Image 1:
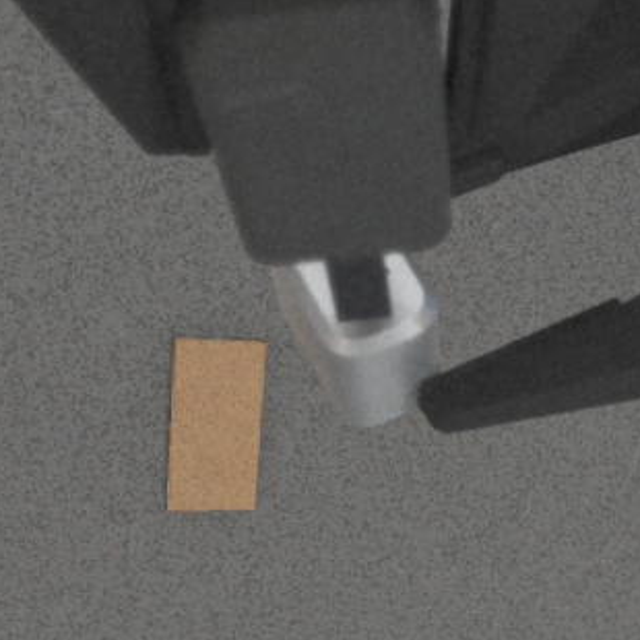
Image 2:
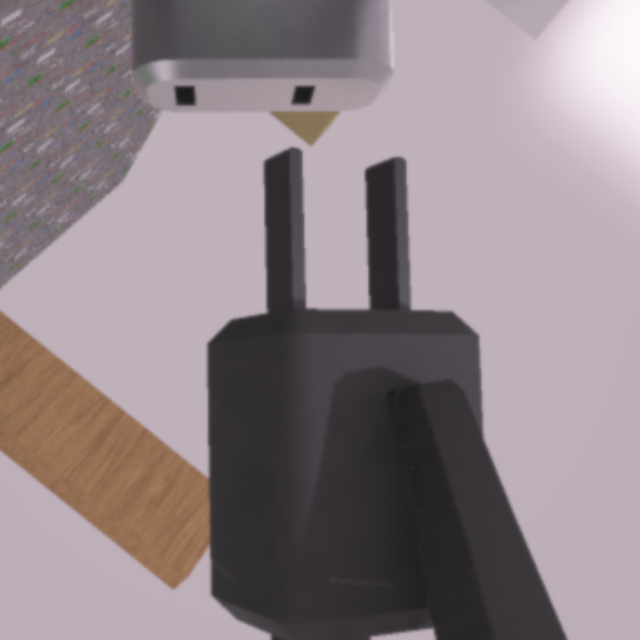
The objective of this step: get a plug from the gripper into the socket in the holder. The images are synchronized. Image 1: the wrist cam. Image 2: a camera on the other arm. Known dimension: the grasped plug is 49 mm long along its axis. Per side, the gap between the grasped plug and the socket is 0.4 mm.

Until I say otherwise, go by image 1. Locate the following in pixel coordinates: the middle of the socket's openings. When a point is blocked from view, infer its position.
(338, 240)

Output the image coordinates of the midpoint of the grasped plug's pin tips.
(362, 269)

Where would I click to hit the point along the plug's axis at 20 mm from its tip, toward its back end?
(341, 156)

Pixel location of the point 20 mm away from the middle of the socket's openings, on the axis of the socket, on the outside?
(321, 130)

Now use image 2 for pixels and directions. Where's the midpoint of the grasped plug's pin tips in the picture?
(334, 157)

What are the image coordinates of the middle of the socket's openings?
(244, 95)

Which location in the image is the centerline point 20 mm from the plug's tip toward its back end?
(340, 341)

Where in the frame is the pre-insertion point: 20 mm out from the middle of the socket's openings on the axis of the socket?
(248, 279)

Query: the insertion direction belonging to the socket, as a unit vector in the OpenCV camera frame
[-0.03, -0.99, 0.13]

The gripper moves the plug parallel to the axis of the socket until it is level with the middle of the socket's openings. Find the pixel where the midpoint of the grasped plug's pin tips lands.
(332, 97)

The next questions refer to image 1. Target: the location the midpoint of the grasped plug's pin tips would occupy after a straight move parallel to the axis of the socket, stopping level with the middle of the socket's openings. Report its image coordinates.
(366, 301)

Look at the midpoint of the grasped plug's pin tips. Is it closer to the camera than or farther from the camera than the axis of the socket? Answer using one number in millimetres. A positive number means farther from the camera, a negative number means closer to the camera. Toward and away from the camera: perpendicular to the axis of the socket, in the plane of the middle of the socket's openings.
-9.5

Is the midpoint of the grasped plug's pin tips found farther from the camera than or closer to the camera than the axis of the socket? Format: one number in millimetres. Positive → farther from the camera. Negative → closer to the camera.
-9.5

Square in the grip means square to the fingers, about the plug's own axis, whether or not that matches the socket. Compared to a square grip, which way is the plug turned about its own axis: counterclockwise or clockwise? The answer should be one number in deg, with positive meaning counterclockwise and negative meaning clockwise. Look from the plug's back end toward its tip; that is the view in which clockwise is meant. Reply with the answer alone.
0

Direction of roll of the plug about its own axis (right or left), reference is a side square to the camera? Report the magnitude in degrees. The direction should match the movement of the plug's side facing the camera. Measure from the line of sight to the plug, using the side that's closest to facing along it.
5 degrees left

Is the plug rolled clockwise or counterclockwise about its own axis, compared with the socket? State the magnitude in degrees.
23 degrees clockwise

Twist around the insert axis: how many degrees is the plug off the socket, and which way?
23°, clockwise

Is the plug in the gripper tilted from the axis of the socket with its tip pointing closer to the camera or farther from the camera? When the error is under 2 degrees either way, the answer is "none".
none

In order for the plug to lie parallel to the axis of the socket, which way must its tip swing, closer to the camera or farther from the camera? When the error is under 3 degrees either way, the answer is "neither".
neither

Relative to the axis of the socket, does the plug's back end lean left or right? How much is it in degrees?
1 degree left

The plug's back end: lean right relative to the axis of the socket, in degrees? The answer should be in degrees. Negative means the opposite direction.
-1

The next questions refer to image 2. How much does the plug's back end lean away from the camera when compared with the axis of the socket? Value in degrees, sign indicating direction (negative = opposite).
1

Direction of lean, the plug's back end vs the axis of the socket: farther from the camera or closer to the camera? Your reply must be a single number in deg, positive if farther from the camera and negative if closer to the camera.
1
